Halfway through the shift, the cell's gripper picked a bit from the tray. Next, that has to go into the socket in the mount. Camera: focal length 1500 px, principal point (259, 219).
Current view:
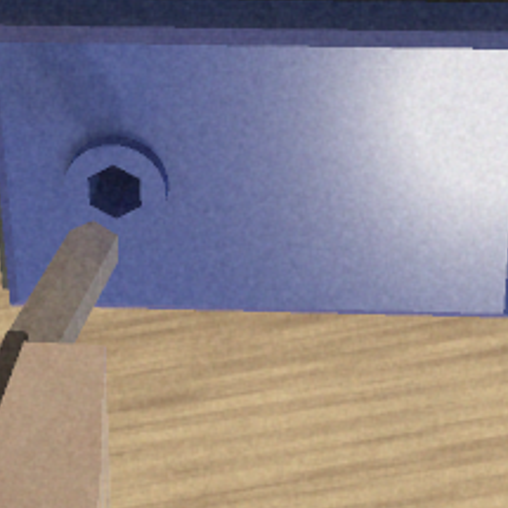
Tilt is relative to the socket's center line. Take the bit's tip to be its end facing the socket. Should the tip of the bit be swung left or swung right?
It should be swung left.

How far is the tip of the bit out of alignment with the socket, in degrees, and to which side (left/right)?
6 degrees, right

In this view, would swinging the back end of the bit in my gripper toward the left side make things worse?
Yes

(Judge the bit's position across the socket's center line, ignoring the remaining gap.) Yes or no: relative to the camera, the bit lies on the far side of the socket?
No

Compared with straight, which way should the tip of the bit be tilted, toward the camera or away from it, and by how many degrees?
Away from the camera, 2°
